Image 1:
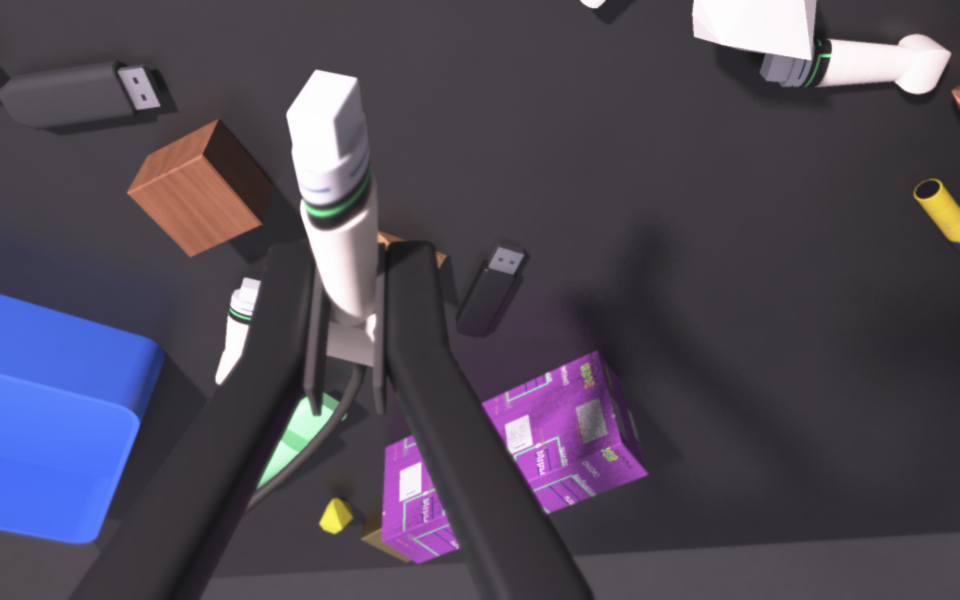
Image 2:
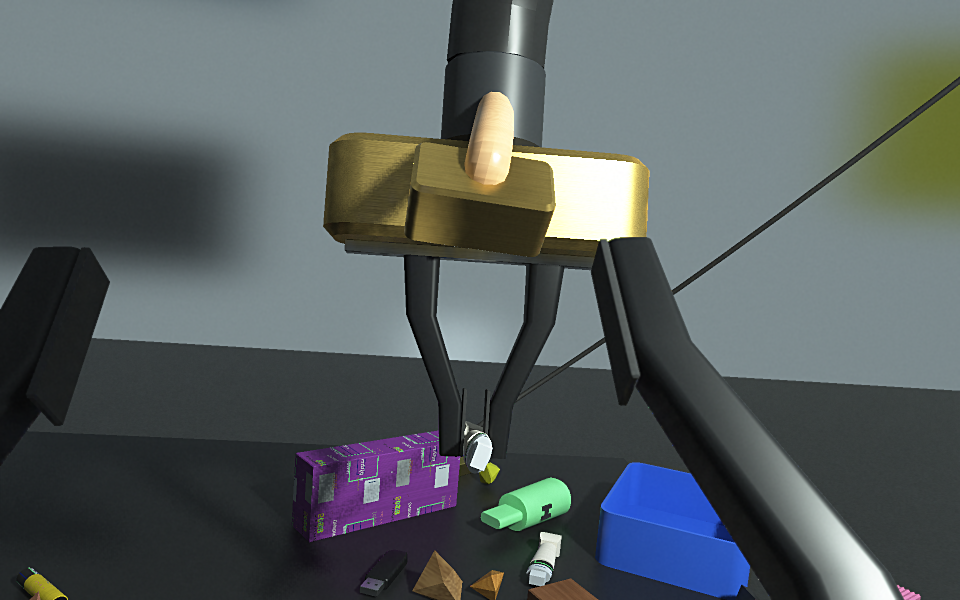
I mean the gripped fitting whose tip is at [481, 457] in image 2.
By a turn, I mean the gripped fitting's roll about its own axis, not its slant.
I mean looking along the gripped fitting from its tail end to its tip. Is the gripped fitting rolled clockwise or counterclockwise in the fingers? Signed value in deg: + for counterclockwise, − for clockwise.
18.1
